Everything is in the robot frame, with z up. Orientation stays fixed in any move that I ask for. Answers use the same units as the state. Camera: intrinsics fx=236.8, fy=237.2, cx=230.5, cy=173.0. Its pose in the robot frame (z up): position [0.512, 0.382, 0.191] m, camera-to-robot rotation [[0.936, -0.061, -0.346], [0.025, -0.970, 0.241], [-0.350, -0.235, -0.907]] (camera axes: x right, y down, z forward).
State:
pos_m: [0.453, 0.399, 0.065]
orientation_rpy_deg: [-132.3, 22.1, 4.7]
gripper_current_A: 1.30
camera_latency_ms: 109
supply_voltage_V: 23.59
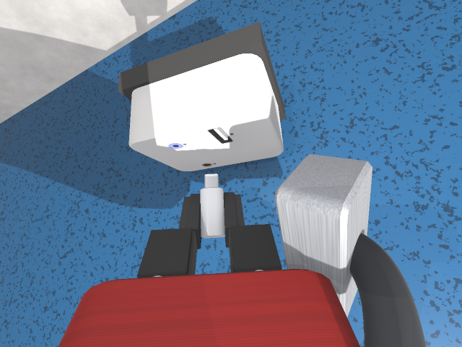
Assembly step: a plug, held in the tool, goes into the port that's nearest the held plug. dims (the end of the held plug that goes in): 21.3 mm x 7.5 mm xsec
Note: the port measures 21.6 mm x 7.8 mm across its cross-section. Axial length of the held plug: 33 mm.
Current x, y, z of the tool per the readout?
[0.453, 0.399, 0.065]
